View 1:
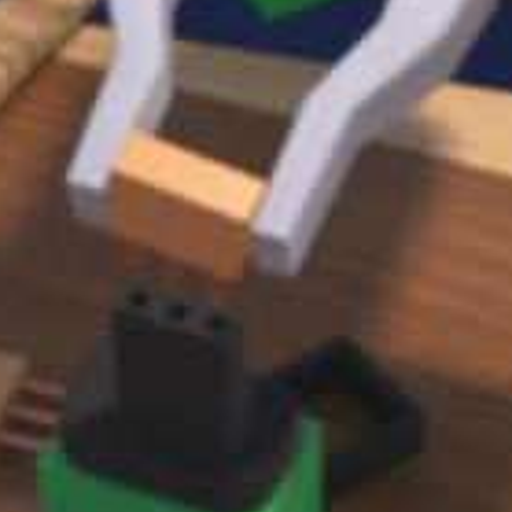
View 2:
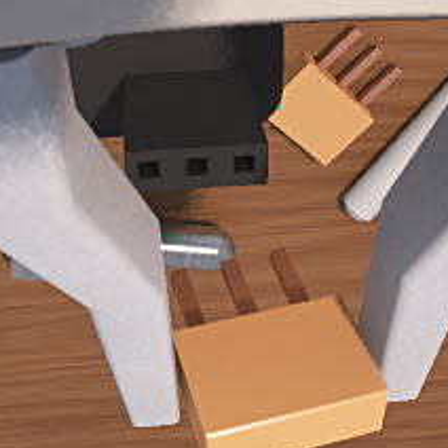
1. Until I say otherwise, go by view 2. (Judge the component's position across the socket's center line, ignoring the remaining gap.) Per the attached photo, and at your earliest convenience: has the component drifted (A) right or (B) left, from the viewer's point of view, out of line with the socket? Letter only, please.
A
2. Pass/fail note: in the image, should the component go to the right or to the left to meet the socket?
To the left
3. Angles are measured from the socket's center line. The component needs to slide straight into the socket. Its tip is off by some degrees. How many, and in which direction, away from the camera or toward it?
9 degrees, toward the camera.
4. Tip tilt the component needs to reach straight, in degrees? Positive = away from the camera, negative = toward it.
+9°
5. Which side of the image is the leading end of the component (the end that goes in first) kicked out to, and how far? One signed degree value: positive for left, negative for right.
10°
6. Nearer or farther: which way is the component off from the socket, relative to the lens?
Farther
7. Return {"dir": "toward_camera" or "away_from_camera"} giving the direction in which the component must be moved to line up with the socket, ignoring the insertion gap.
{"dir": "toward_camera"}
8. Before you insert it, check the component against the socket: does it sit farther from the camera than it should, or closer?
Farther
